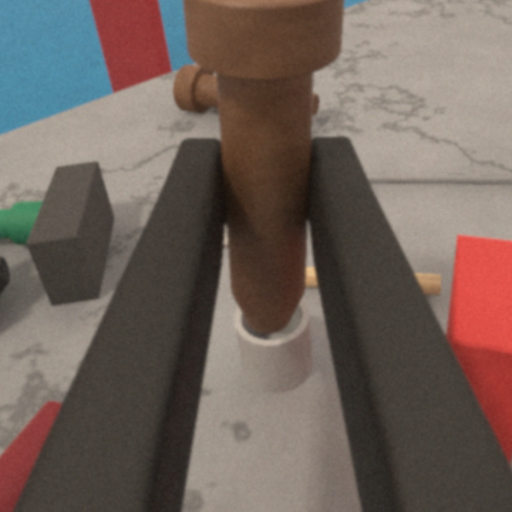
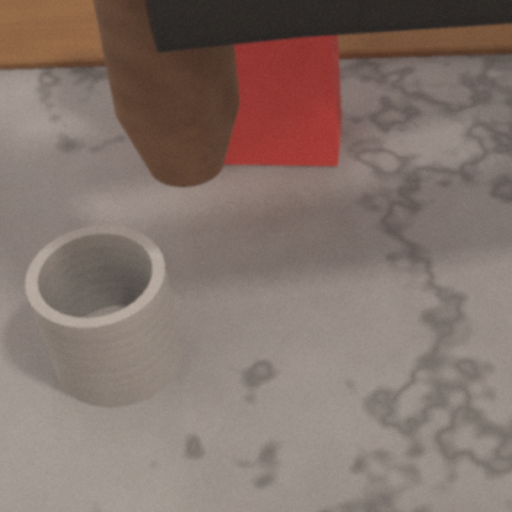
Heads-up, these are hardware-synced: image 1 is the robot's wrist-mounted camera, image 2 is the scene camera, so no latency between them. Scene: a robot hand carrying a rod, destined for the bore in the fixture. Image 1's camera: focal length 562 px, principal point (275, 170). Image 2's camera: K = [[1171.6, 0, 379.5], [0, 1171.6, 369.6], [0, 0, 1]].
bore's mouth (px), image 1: (271, 315)
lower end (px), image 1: (268, 315)
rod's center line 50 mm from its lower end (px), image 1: (266, 163)
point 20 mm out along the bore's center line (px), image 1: (265, 268)
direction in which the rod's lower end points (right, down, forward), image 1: [0.00, 0.83, 0.56]
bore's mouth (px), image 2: (95, 274)
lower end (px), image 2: (186, 164)
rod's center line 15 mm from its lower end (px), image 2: (175, 86)
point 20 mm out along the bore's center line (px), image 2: (70, 190)
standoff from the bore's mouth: 20.1 mm
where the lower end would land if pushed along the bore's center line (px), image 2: (202, 248)
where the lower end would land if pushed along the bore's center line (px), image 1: (274, 364)
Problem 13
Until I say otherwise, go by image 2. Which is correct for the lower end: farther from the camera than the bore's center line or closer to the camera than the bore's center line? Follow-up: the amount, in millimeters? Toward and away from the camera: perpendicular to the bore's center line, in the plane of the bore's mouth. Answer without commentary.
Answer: farther, 0.5 mm
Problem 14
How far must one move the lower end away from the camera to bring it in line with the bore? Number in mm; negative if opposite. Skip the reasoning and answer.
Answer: -0.5
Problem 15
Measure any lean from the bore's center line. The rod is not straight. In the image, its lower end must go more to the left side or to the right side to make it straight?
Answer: right
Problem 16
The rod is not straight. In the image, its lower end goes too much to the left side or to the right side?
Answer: left
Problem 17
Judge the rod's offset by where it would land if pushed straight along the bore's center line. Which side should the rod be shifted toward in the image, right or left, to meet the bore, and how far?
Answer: Left, 19.2 mm
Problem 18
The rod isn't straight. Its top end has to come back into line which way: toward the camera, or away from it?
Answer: toward
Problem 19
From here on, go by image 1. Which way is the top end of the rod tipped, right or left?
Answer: It's tipped right.
